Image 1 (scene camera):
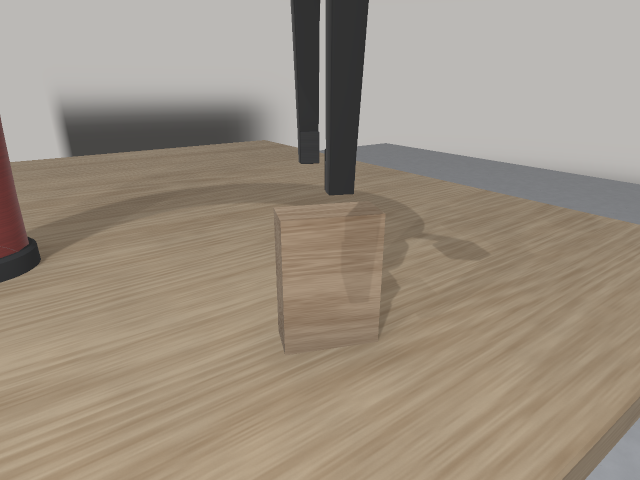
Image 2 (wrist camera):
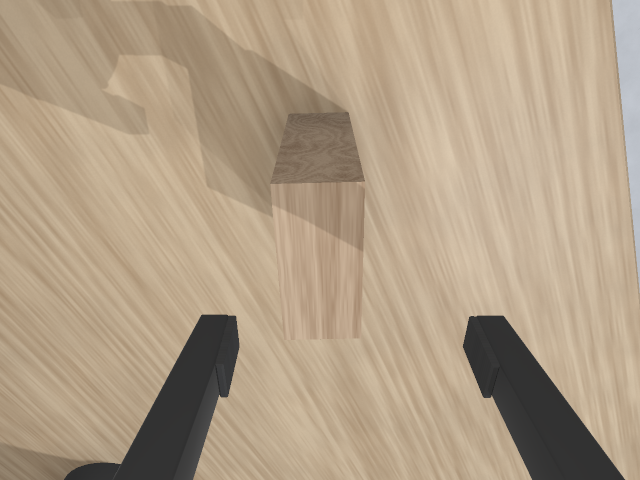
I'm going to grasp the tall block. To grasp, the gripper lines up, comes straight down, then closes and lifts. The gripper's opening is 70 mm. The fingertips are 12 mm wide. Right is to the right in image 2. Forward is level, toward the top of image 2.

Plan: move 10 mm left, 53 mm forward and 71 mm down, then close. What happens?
The fingers miss it, and close on air.

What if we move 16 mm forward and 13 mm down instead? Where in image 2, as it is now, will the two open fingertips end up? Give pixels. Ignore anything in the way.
[240, 264] and [461, 264]

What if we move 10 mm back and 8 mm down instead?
[244, 336] and [453, 337]
